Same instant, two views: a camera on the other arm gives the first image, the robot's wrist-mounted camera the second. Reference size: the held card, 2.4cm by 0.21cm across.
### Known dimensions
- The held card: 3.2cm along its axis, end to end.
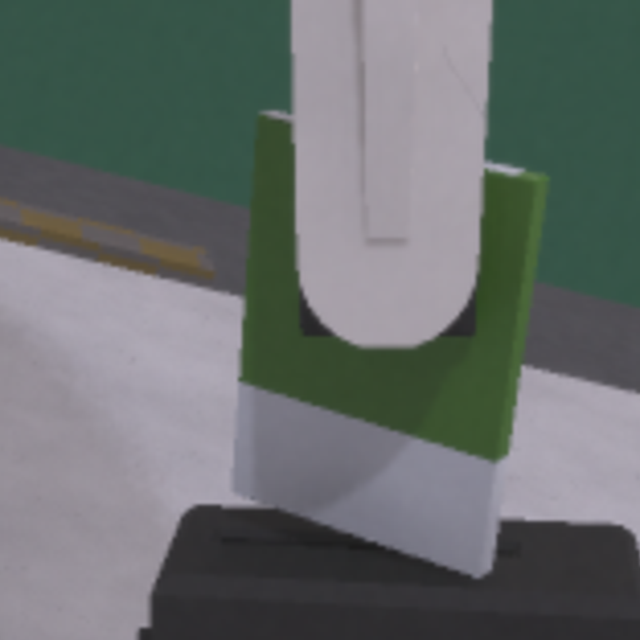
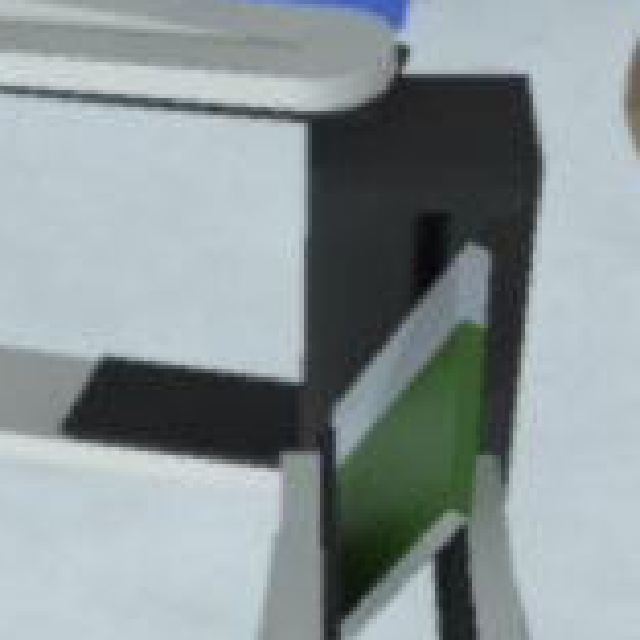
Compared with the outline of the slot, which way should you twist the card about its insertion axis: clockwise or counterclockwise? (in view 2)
Twist it counterclockwise.
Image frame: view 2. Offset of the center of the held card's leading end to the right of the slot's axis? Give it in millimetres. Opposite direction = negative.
-2
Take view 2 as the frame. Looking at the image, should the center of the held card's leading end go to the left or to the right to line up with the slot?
Right
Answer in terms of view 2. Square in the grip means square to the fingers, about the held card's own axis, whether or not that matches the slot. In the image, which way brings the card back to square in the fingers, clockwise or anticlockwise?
anticlockwise
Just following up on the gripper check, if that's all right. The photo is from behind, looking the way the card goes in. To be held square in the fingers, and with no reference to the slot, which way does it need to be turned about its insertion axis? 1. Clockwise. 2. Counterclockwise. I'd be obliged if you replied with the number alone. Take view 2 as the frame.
2
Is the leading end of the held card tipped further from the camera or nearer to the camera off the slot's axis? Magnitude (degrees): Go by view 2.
Nearer, 3 degrees
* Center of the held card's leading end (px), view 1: (357, 531)
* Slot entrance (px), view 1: (365, 541)
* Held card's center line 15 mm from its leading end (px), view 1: (375, 360)
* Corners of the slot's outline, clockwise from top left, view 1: (222, 529), (512, 543), (513, 553), (218, 539)
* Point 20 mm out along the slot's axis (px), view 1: (376, 303)
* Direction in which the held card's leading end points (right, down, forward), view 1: [-0.07, 0.86, 0.51]
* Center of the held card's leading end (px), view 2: (409, 332)
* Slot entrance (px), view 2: (428, 328)
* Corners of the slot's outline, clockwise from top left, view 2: (421, 217), (451, 217), (434, 429), (407, 429)
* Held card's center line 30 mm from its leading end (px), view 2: (382, 577)
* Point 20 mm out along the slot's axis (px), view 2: (440, 474)
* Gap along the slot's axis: 1 mm
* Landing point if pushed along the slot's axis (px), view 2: (408, 322)
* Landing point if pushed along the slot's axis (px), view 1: (357, 548)
